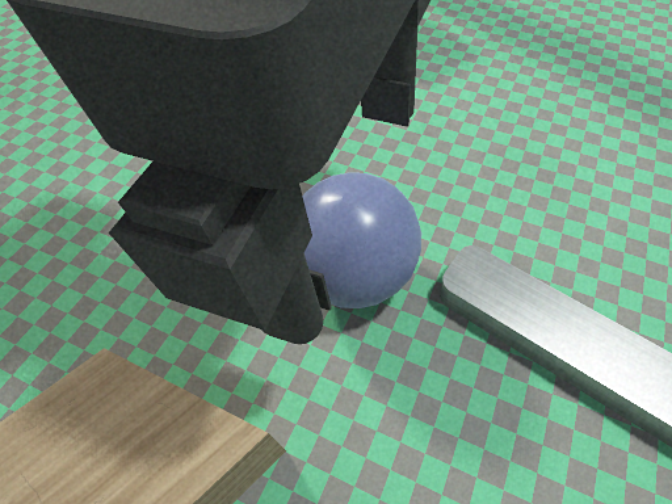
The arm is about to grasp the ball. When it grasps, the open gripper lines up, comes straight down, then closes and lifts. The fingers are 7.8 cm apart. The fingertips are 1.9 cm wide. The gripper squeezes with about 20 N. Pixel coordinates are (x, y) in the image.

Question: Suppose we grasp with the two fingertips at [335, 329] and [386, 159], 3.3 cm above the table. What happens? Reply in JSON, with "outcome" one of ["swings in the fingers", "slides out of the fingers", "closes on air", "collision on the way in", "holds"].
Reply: {"outcome": "holds"}
